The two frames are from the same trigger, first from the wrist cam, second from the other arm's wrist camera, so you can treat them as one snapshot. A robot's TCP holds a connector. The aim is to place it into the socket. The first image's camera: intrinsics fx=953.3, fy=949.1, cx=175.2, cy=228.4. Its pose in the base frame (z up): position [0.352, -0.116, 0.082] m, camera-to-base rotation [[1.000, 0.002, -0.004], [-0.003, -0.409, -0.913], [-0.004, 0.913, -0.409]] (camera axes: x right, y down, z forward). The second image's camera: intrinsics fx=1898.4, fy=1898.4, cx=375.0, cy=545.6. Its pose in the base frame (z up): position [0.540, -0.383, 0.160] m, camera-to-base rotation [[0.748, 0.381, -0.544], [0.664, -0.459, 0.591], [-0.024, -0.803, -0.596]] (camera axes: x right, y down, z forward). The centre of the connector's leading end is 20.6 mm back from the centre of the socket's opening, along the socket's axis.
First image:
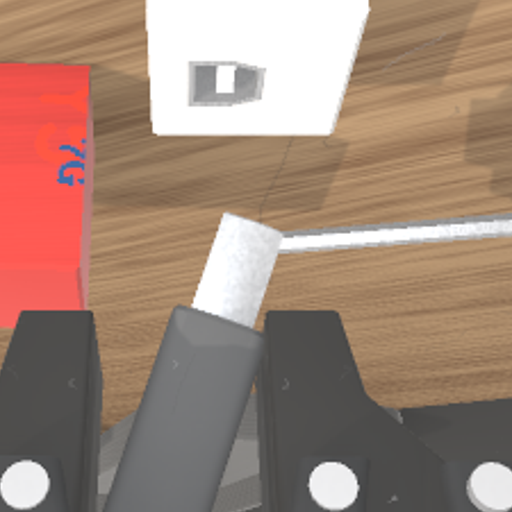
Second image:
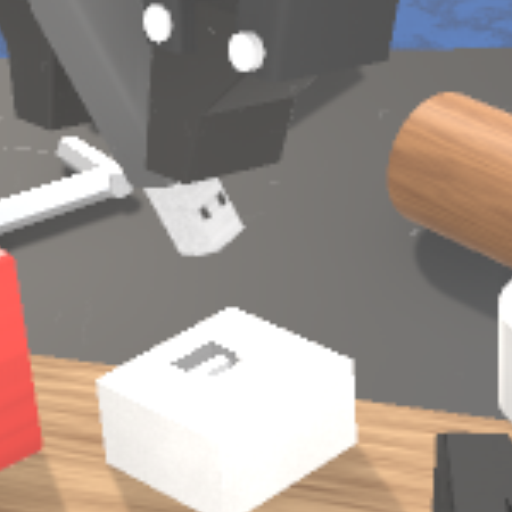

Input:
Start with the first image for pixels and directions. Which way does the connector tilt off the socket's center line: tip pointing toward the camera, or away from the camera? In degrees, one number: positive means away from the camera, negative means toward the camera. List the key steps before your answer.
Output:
If it were straight, the connector would be seen about 66° from end-on
It's seen about 79° from end-on
Its back end leans 79 - 66 = 13° away from the camera, so its tip points toward the camera
Answer: -13
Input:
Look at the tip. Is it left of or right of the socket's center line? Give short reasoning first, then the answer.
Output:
Tip at [253, 227], socket at [225, 84]
Gap along the axis ≈ 20.6 mm
Pushed straight in, it lands at [248, 81]
Its miss has a component of 23.3 px right
Scale that way ≈ 7.83 px/mm
Offset = 23.3 / 7.83 = 3.0 mm
Answer: Right
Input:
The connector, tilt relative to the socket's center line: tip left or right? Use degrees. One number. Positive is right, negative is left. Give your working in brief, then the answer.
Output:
Tip at [253, 227]
30 mm back along its center line: [171, 471]
If it were straight, that would be at [262, 484]
The difference has a component of 92.6 px left
At about 9.11 px/mm, that's 92.6 / 9.11 = 10.2 mm
Its back end leans asin(10.2 / 30) = 20° that way, so its tip points right
Answer: 20
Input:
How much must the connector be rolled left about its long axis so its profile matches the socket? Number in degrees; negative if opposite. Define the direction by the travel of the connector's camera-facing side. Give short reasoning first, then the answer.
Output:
Across its tip, its midline runs from [224, 217] to [283, 236]
Matched to the socket, that would run from [224, 217] to [283, 236]
So it's rolled about 0°
Answer: 0
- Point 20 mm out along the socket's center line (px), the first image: [228, 225]
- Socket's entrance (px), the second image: [208, 361]
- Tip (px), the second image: [215, 240]
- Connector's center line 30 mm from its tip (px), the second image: [112, 51]
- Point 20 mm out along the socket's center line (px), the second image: [197, 239]
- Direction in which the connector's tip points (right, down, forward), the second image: [0.41, 0.76, 0.51]
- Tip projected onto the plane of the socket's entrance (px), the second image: [226, 365]
